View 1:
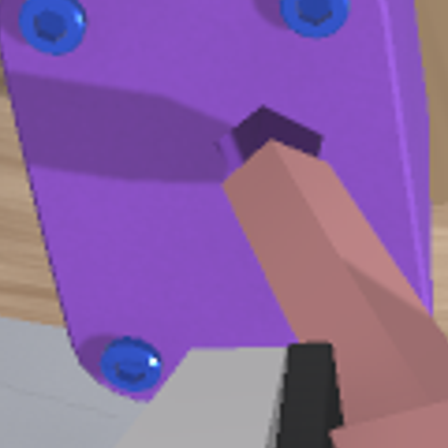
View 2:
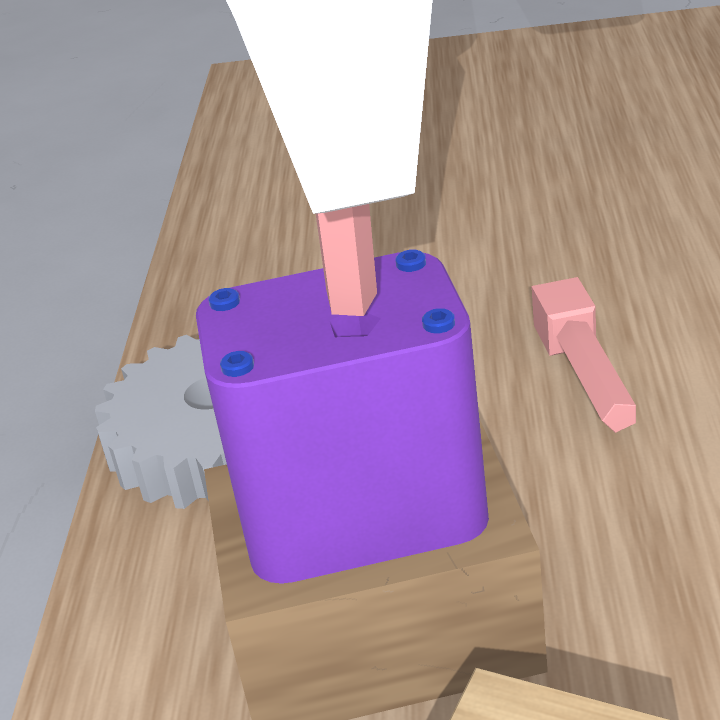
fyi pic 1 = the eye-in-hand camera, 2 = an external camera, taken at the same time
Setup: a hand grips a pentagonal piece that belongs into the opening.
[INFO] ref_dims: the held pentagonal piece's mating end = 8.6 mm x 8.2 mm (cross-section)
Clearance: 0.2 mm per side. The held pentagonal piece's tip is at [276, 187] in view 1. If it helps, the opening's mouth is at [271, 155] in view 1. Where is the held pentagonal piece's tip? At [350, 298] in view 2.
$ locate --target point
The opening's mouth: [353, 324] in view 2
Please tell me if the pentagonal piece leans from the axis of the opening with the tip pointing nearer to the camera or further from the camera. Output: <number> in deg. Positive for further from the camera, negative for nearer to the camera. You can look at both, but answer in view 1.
5.5
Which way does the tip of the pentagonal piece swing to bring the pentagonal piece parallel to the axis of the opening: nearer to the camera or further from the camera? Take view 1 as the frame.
Nearer
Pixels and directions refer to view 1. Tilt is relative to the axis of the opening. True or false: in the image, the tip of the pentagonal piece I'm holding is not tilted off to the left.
False
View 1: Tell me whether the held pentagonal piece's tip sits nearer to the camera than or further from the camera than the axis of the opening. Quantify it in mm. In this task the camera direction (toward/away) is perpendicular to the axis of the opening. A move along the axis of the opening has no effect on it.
0 mm
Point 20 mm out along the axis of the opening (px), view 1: [244, 288]
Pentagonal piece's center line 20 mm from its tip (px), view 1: [352, 320]
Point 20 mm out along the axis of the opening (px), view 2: [337, 220]
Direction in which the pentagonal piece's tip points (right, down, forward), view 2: [0.07, 0.59, 0.80]
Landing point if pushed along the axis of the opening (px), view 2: [355, 327]
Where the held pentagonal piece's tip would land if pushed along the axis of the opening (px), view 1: [282, 154]
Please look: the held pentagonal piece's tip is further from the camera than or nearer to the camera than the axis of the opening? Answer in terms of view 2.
Nearer
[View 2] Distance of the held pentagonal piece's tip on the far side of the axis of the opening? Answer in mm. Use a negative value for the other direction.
-1
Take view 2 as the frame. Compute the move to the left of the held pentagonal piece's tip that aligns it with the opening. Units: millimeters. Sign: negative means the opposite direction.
0
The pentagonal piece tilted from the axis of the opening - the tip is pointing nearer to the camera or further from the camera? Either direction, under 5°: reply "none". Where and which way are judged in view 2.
Further
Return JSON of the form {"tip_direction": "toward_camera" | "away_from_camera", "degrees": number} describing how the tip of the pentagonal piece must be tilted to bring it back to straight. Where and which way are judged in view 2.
{"tip_direction": "toward_camera", "degrees": 19.2}
